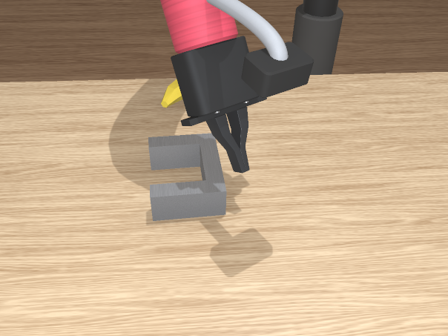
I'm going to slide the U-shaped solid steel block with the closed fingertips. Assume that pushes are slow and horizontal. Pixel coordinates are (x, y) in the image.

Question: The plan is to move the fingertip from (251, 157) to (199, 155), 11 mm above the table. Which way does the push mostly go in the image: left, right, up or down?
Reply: left

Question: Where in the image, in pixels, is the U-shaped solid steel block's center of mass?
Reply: (192, 173)

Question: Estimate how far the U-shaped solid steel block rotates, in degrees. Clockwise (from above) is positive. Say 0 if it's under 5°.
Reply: -24
